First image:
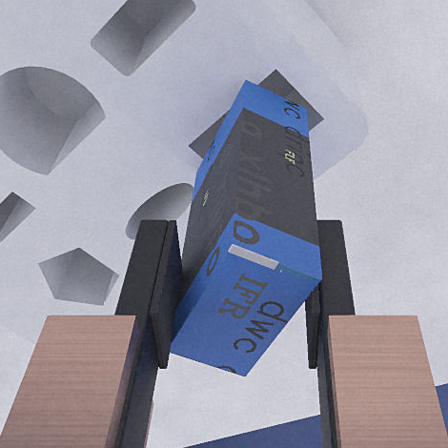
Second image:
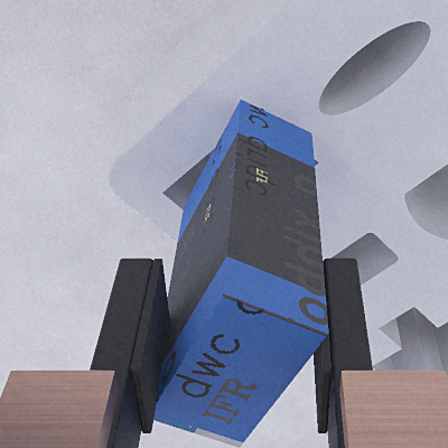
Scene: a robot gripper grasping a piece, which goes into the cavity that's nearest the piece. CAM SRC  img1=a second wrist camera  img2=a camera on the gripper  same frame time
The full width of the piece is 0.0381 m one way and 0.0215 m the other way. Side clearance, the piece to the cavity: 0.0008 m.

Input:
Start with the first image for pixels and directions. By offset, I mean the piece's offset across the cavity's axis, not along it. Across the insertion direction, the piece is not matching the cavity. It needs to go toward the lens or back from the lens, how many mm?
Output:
Toward the lens, 2.9 mm.
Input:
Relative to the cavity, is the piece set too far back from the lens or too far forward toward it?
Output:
Too far back from the lens, 2.9 mm.
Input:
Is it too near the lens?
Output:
No
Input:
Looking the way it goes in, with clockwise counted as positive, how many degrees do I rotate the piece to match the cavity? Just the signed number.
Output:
+20
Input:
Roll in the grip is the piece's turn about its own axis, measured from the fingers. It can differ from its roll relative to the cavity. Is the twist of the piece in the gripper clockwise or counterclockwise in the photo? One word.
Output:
clockwise
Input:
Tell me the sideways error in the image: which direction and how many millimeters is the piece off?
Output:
Left, 1.7 mm
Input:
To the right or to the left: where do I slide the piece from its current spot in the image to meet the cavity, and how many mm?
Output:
To the right, 1.7 mm
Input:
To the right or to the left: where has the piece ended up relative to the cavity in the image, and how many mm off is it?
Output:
To the left, 1.7 mm
